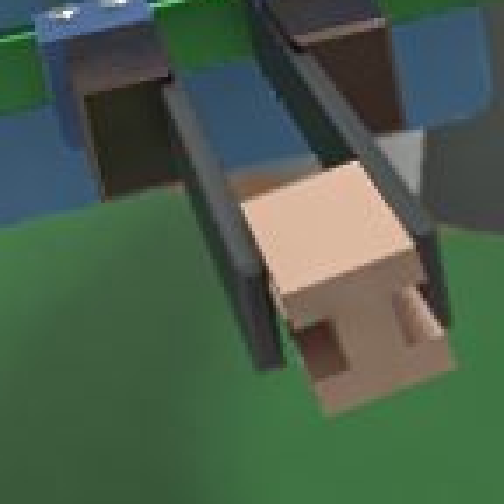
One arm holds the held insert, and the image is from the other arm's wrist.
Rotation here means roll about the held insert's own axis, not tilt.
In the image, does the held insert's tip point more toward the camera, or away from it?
toward
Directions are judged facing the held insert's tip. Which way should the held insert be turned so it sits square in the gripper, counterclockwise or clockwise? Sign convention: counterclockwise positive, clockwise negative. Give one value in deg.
-7.6
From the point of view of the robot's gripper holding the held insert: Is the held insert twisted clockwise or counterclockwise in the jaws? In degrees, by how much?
clockwise, 7.6°
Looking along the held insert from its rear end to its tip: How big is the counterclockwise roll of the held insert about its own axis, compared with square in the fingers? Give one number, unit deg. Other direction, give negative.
-7.6
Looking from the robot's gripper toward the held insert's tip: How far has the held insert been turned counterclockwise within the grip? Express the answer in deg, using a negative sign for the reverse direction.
-7.6
